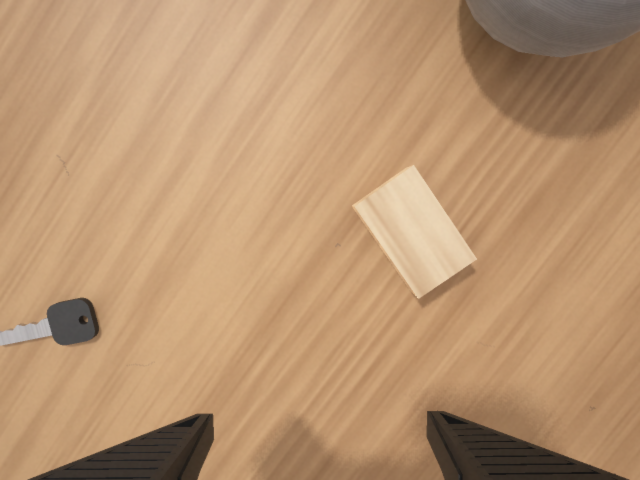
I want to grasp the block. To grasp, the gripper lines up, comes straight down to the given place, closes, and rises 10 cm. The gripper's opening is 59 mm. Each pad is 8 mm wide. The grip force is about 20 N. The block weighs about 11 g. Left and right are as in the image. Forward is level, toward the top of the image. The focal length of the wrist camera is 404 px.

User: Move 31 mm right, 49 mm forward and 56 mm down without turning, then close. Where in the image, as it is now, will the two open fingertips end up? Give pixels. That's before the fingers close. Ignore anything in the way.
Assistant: (324, 232) and (470, 230)

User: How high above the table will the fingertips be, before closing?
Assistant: 7 mm

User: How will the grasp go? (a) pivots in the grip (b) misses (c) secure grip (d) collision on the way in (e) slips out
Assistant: c

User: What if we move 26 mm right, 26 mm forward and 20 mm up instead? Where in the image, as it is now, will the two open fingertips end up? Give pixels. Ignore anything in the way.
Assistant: (303, 365) and (569, 362)

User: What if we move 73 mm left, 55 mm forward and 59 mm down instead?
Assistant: (70, 218) and (214, 216)

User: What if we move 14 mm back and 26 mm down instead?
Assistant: (234, 423) and (405, 421)
